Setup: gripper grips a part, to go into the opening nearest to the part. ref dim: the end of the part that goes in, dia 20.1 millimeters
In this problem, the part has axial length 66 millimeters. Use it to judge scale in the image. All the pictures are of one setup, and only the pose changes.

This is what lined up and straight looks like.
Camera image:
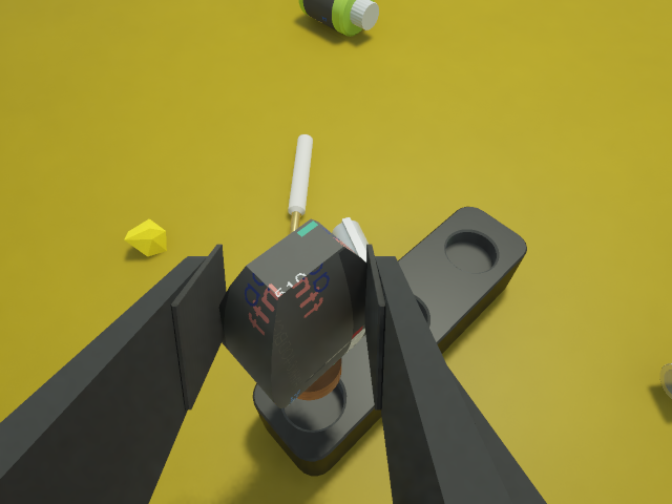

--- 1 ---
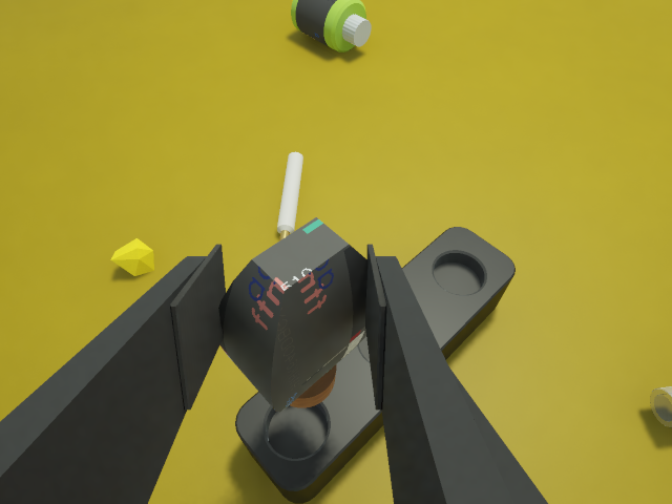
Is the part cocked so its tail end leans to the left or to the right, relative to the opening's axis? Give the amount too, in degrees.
right, 3°

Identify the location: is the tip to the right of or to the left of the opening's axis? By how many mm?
right, 4.9 mm

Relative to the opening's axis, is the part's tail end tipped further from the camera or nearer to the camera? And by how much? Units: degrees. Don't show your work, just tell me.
further, 2°

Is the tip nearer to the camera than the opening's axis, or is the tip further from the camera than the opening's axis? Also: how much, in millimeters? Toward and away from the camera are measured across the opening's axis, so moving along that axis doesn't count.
further, 4.4 mm

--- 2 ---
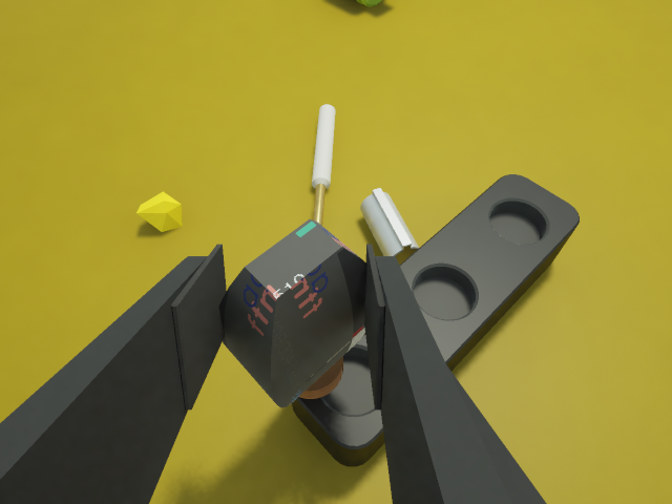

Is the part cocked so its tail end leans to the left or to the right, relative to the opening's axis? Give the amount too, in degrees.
0°

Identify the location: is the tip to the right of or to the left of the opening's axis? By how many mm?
left, 13.1 mm

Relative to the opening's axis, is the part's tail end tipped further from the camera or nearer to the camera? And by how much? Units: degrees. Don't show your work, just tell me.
0°

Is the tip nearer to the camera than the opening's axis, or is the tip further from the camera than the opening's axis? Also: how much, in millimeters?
further, 1.7 mm

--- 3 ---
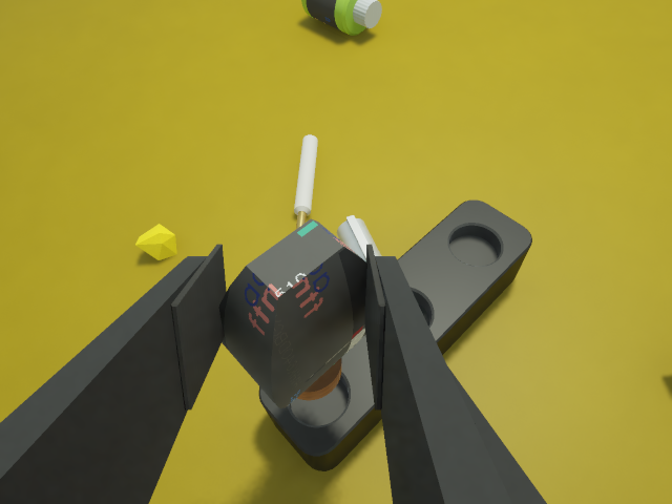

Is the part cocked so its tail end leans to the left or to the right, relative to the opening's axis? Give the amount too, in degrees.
right, 3°

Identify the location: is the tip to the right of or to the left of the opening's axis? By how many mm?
left, 0.7 mm

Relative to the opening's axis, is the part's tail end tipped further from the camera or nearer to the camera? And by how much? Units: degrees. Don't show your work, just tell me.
nearer, 1°

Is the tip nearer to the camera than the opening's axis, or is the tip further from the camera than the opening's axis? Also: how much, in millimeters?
nearer, 1.9 mm

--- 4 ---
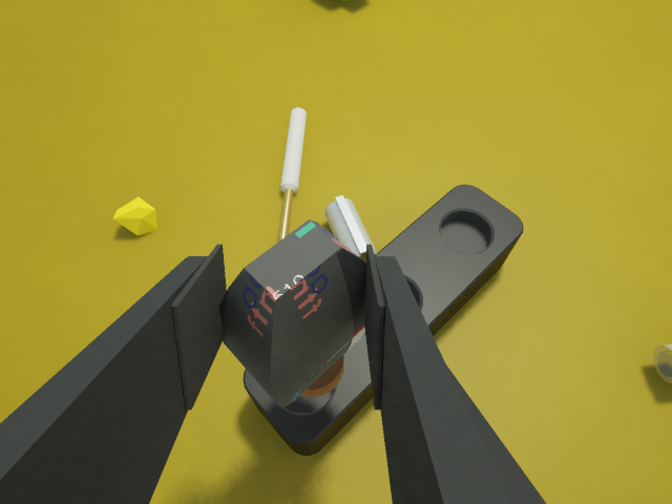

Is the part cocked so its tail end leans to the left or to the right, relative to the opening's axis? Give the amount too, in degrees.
0°

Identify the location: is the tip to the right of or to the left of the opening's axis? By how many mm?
right, 3.7 mm

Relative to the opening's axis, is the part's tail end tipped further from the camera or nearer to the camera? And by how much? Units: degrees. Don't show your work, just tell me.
further, 3°

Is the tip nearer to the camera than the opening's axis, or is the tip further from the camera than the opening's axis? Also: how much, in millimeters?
nearer, 3.4 mm

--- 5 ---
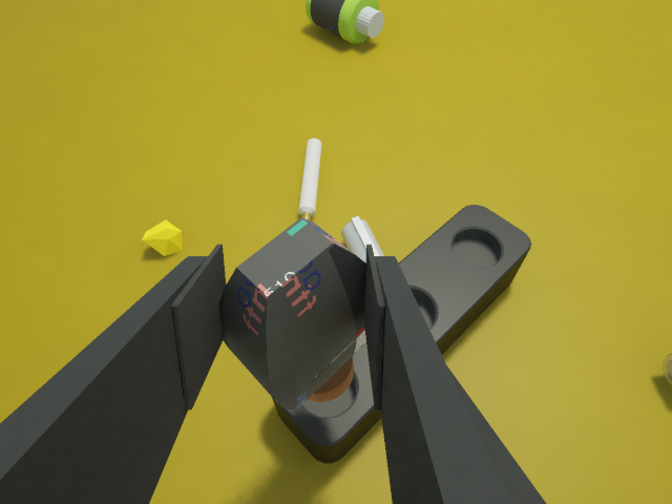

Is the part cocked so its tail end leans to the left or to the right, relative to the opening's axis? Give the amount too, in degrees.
left, 5°

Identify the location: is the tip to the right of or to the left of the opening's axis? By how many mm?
left, 0.8 mm

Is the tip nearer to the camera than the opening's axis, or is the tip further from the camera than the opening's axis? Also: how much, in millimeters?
nearer, 7.0 mm

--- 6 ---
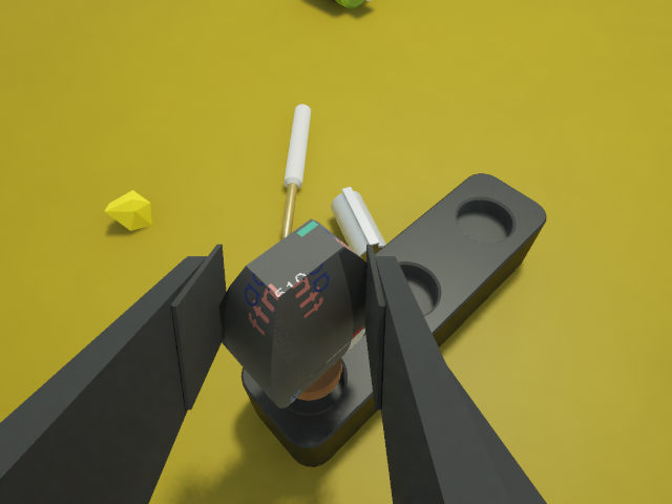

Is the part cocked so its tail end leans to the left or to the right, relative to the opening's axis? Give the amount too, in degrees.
0°

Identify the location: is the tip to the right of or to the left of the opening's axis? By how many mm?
right, 0.3 mm

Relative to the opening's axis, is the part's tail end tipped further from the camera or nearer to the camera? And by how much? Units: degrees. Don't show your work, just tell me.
0°

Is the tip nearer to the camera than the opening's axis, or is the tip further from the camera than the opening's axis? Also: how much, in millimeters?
further, 0.8 mm
